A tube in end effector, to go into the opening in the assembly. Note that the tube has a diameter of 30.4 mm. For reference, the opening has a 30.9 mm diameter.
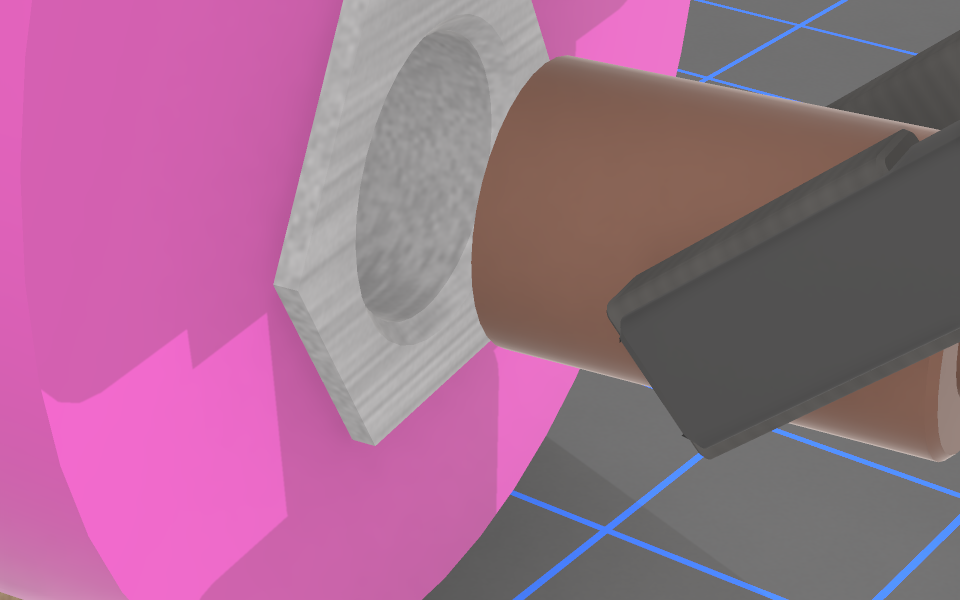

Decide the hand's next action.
It's lined up and straight, so slide it straight in.
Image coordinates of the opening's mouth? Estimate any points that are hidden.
[440, 181]
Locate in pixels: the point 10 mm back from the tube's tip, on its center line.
[631, 224]
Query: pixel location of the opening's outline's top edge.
[473, 35]
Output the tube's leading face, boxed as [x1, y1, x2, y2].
[471, 55, 604, 348]
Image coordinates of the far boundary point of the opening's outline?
[499, 194]
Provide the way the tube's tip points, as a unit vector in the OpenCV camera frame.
[-0.89, -0.22, 0.41]
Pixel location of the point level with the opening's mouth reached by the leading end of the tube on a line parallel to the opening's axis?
[440, 180]
